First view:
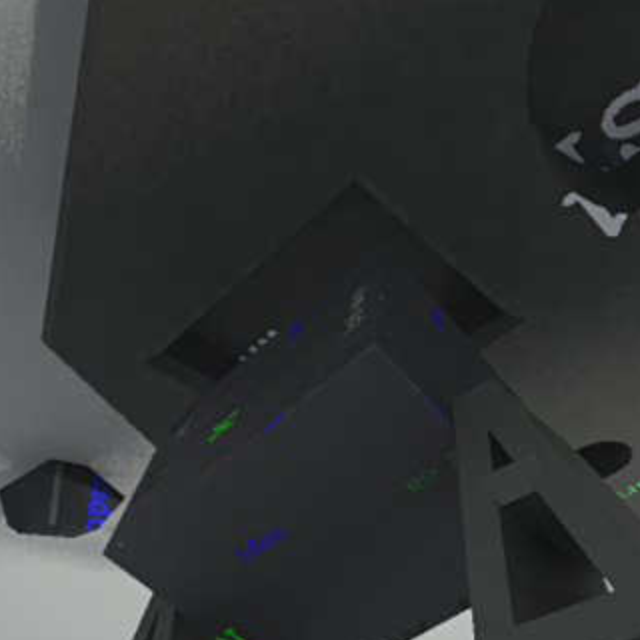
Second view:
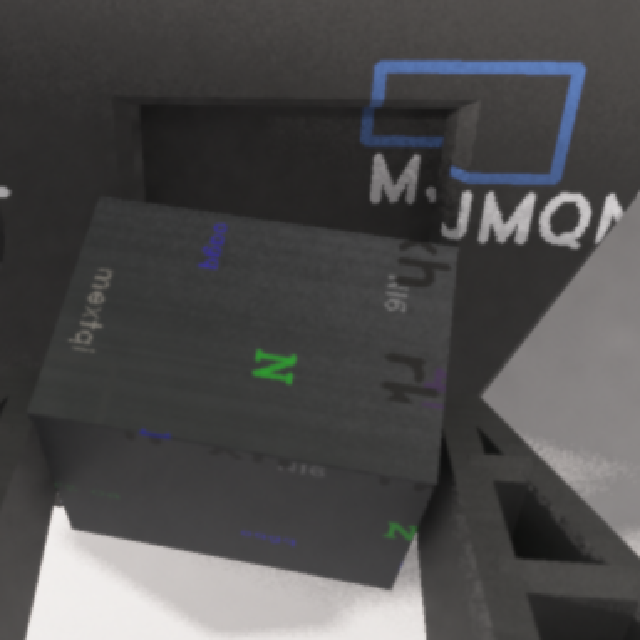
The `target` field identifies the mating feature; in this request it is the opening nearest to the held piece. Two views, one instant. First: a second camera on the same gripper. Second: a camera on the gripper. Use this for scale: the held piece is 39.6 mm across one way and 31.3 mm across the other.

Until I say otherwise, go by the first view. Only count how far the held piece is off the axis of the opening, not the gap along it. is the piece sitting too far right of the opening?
yes
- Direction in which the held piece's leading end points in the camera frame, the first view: [0.06, -0.56, 0.82]
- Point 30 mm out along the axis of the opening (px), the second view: (288, 367)
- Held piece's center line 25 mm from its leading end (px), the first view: (332, 536)
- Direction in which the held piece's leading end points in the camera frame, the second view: [0.20, -0.83, 0.52]
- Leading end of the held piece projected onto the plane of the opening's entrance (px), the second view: (272, 228)
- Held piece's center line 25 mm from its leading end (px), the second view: (232, 484)
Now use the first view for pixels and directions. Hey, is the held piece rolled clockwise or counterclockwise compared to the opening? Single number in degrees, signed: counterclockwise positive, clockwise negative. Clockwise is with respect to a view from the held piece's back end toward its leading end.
-2
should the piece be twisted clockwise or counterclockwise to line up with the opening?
counterclockwise
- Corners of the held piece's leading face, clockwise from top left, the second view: (100, 194), (458, 245), (414, 387), (125, 340)
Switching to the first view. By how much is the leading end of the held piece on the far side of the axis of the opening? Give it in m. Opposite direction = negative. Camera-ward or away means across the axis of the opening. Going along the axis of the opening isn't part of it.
-0.002
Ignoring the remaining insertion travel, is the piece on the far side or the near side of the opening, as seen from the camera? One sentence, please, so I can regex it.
It is on the near side.
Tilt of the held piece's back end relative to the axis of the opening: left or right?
Left
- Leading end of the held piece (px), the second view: (270, 299)
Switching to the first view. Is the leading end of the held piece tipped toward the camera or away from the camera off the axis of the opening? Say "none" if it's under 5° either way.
Away
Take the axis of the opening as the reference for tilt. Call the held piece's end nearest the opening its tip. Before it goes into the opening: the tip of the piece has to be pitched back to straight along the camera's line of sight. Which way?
Toward the lens
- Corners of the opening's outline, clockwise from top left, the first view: (160, 361), (355, 188), (507, 321), (316, 446)
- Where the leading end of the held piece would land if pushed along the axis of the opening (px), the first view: (341, 333)
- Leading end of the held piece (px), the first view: (348, 419)
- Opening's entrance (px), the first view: (332, 341)
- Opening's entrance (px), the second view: (288, 226)
